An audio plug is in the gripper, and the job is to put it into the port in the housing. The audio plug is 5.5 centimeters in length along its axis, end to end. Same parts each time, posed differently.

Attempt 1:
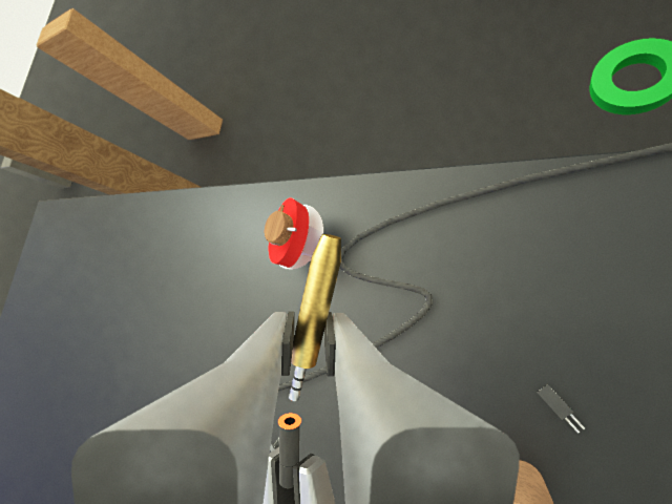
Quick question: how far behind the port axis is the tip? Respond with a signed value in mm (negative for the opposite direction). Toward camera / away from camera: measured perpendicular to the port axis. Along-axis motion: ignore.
-0.2

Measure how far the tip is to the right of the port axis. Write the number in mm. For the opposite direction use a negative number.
1.2
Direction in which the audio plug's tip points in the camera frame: [-0.23, 0.96, 0.18]

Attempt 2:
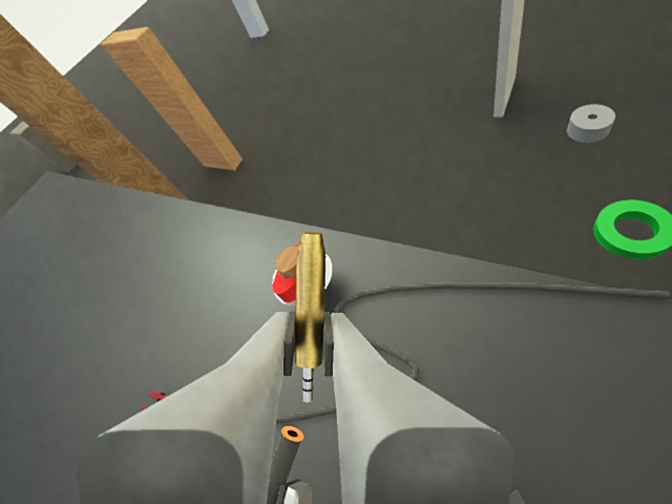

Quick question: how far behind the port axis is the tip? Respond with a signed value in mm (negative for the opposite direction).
1.7

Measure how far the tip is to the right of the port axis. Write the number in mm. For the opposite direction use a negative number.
0.8
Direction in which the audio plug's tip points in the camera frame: [-0.04, 0.98, 0.18]
